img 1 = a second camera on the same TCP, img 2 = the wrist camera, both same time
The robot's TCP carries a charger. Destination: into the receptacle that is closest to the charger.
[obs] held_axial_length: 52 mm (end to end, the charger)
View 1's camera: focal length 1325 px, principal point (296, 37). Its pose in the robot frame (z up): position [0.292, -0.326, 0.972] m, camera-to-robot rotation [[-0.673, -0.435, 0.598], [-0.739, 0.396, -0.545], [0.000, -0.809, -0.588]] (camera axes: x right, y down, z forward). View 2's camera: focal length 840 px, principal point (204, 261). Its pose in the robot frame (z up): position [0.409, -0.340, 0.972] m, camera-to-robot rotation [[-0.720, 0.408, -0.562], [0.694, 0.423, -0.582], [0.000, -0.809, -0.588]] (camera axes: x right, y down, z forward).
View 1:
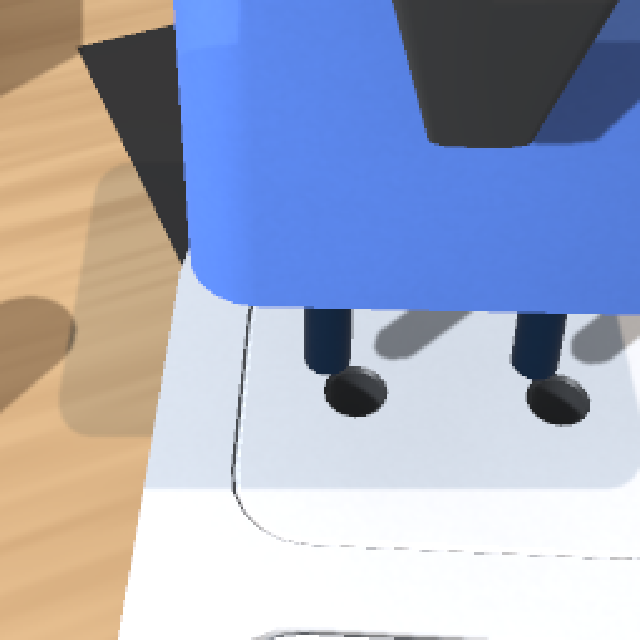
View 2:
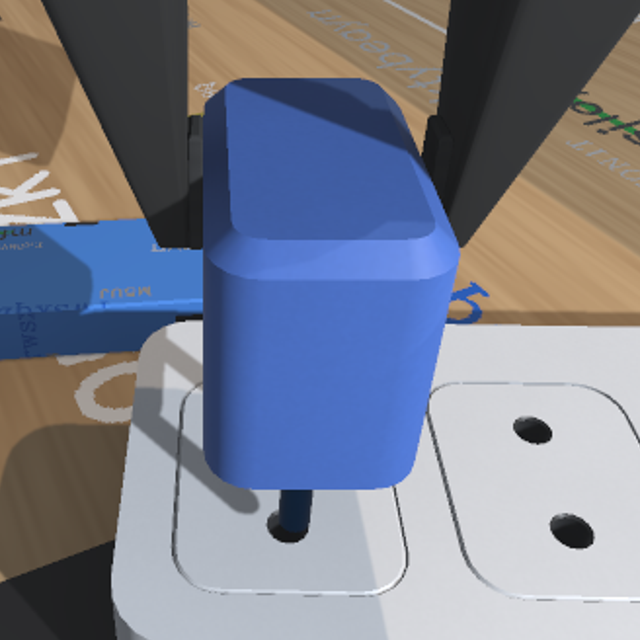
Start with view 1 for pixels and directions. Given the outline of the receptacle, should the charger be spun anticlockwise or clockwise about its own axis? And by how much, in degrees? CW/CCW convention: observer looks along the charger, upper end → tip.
clockwise, 1°

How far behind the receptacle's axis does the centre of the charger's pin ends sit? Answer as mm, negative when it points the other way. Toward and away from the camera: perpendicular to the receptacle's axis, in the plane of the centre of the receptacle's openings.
-1

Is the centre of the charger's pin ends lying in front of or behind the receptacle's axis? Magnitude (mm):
in front, 1 mm

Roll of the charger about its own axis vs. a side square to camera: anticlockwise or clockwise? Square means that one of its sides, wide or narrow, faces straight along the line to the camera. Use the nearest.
anticlockwise
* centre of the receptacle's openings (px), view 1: (456, 395)
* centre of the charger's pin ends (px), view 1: (430, 362)
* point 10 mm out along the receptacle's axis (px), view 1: (464, 322)
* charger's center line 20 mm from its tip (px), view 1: (444, 203)
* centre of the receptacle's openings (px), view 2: (284, 472)
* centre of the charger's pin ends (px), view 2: (288, 466)
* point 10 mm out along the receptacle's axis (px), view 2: (288, 426)
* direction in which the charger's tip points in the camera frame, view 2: [0.00, 0.81, 0.59]
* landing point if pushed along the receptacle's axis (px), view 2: (286, 487)
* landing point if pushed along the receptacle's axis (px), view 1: (427, 395)

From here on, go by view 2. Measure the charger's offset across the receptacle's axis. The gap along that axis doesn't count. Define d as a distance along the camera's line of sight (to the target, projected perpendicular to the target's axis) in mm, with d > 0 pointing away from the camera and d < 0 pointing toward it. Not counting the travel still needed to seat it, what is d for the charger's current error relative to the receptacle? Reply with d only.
-3

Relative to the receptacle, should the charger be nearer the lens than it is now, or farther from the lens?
Farther
